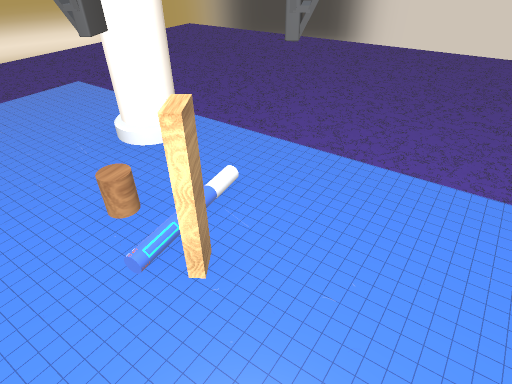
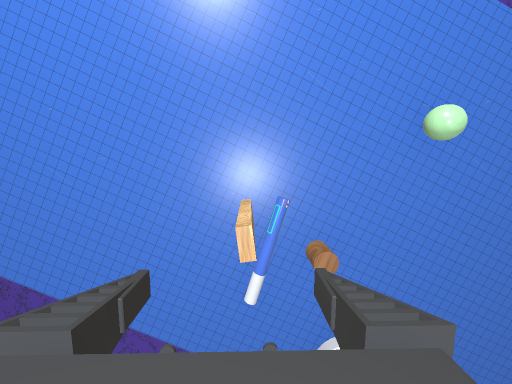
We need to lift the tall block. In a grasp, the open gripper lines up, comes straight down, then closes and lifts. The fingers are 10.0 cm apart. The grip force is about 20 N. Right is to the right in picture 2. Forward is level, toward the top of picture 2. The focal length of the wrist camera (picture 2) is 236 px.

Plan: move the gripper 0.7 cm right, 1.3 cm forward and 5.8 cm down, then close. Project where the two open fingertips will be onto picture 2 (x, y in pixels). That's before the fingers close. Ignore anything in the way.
(186, 233) and (304, 232)

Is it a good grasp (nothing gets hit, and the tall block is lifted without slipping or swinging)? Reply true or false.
true
